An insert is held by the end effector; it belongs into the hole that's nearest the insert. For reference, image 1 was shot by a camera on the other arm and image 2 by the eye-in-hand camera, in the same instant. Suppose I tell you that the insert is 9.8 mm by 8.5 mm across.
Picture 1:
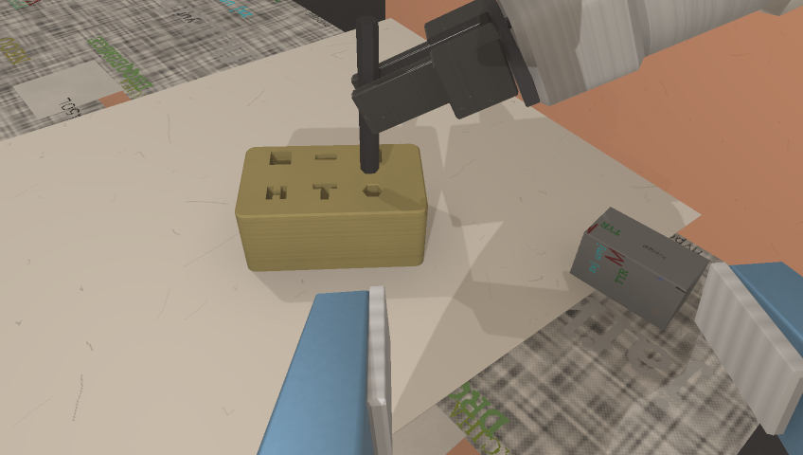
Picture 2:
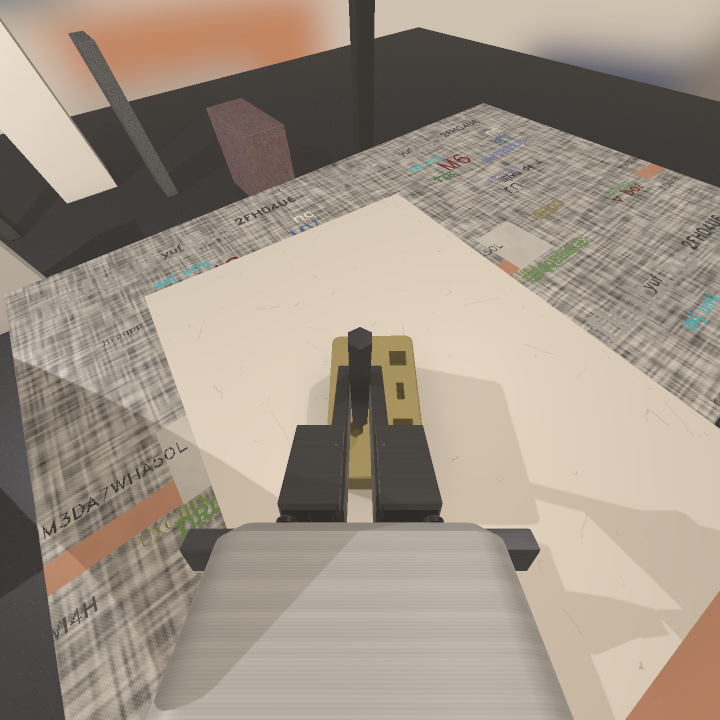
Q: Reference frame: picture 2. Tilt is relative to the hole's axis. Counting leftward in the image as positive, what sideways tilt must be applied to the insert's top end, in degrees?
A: 2°
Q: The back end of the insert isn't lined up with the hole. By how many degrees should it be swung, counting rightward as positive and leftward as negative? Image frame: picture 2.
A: -2°
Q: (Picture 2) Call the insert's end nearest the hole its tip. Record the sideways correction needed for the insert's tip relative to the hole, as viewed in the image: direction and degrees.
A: Right, 2°
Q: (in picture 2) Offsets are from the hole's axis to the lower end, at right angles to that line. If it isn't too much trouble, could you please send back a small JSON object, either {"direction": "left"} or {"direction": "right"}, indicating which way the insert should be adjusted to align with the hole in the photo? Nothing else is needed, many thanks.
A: {"direction": "left"}
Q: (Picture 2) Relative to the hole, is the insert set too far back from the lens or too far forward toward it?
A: Too far back from the lens, 0.8 mm.
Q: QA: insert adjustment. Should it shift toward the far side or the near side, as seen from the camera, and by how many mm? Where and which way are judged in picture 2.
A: Near side, 0.8 mm
